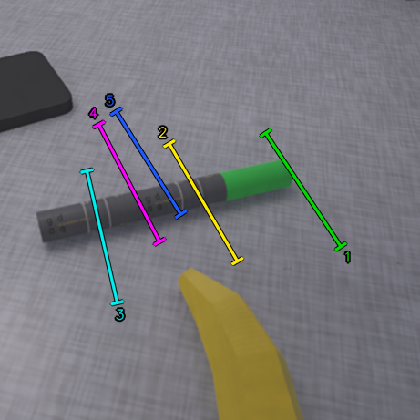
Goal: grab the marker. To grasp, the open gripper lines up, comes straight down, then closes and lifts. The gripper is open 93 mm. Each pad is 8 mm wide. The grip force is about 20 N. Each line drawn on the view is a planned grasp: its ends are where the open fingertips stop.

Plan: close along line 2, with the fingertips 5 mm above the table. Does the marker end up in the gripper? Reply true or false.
true
